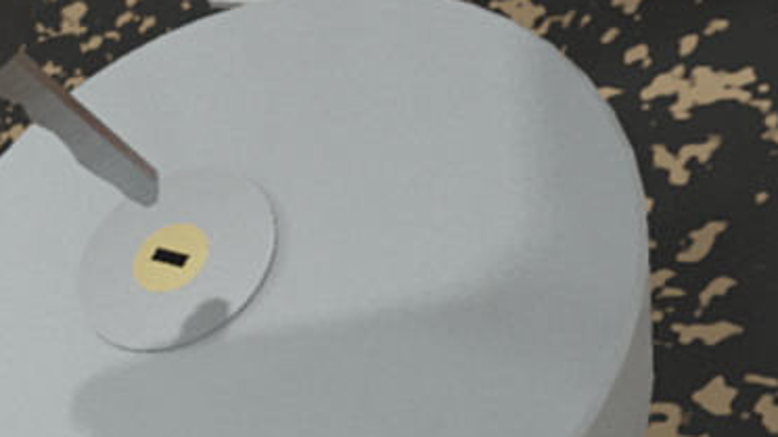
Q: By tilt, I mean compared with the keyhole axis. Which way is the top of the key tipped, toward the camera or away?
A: away
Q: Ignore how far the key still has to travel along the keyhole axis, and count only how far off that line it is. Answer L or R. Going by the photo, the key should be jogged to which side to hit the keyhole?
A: L
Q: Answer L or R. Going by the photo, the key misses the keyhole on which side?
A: R
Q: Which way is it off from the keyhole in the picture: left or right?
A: Right
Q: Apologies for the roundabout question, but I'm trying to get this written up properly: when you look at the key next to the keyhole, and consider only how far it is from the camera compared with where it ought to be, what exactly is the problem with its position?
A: It's too close to the camera
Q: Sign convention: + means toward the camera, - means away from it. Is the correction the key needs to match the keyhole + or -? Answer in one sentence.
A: The correction is -.
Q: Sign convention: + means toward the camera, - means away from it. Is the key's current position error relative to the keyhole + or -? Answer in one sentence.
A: The error is +.
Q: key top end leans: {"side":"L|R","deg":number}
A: {"side":"L","deg":12}
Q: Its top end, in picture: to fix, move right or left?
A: right
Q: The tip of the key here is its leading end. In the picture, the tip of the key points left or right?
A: right
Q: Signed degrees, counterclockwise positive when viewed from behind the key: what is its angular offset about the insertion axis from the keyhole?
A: +28
